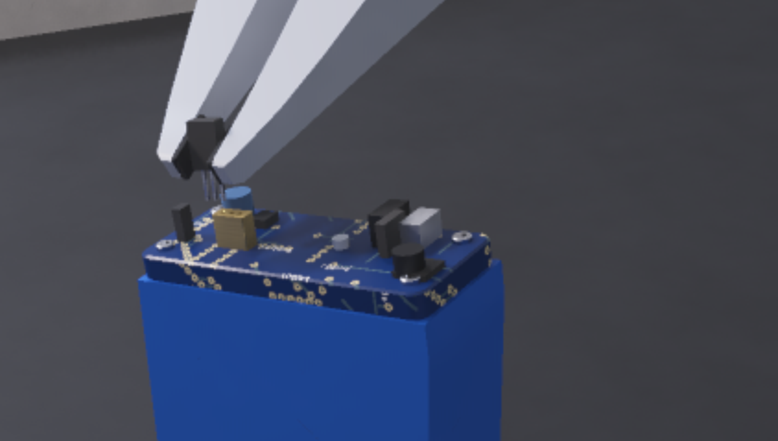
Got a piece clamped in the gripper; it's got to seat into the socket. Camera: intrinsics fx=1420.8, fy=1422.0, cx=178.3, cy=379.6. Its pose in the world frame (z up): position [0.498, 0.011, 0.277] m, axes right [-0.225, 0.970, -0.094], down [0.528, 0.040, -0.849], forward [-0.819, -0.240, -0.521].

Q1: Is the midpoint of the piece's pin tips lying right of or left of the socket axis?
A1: left

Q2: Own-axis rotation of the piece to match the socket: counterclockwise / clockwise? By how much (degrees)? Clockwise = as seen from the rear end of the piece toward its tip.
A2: Unclear from this view: probably between 26 deg clockwise and 10 deg counterclockwise. I'd look again from closer, or from another side.

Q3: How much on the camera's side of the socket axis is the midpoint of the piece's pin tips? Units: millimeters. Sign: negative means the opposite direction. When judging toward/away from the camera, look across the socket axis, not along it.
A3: -0.7

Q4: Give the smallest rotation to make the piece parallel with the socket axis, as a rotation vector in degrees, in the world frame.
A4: [0, 7, 1]

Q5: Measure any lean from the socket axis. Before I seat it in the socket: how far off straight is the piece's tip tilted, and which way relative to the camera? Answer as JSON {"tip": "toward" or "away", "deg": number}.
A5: {"tip": "toward", "deg": 7}

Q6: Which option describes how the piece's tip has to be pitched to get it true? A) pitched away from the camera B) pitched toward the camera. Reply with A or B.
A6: A

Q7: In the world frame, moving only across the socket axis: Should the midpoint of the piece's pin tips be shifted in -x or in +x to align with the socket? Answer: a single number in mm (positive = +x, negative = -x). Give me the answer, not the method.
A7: -0.2

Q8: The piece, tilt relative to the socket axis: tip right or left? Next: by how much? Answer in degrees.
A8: 2 deg left

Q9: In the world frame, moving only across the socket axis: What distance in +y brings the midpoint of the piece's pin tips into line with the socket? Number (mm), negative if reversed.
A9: 3.2

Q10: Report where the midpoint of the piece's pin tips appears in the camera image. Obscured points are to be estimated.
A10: (216, 200)

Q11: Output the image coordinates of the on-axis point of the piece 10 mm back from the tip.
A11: (209, 158)

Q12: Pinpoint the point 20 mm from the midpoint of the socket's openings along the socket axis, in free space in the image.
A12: (217, 133)

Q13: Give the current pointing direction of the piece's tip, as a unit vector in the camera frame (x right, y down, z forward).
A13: [0.15, 0.93, 0.34]

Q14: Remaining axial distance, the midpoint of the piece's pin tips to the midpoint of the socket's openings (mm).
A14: 3.7 mm

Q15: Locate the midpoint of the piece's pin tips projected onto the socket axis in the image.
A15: (229, 198)

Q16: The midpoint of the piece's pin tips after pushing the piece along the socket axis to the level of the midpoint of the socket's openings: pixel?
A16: (218, 214)

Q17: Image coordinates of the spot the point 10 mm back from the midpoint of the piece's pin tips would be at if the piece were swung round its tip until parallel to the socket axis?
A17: (208, 160)
